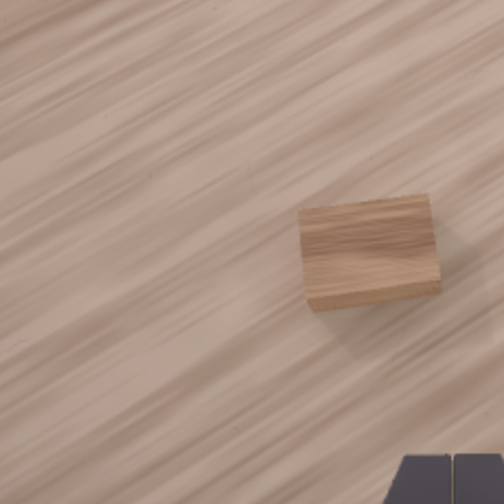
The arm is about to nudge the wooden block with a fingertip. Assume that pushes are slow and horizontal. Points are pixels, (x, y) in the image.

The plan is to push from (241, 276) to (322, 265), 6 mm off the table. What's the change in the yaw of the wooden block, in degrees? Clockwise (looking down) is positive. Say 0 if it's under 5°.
0
